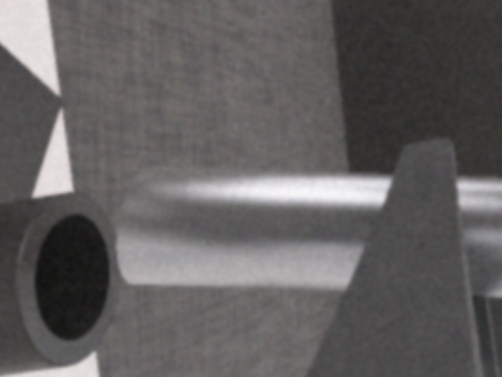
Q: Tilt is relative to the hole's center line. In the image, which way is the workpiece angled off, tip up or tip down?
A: Tip up
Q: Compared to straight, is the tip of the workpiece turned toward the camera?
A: Yes
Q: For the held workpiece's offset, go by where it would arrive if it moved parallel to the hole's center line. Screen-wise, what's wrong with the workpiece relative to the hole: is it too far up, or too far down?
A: It's too far up on the screen.
